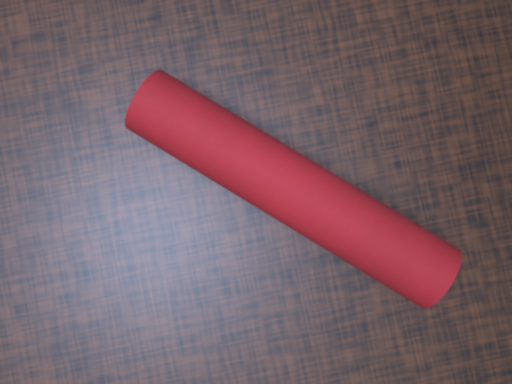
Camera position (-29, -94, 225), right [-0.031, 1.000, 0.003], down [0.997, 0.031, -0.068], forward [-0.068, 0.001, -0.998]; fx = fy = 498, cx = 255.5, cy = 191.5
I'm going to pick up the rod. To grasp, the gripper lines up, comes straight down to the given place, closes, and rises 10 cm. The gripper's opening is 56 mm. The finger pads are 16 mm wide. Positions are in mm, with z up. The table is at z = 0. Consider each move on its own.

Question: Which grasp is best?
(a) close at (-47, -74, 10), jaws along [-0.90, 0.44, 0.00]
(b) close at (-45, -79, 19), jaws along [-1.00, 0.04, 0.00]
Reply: (a)

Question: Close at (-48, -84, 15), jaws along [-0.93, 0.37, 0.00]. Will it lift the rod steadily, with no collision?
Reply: Yes.

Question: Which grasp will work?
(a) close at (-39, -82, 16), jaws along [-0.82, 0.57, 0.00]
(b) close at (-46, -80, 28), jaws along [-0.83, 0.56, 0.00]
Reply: (a)

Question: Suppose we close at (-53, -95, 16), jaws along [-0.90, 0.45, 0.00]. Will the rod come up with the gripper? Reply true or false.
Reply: true

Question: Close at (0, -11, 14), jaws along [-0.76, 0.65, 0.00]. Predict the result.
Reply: A finger catches its edge, and pushes it aside.

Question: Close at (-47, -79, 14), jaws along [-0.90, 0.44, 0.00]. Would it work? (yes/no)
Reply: yes

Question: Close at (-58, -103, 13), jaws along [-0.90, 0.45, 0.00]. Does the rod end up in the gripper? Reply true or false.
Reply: true
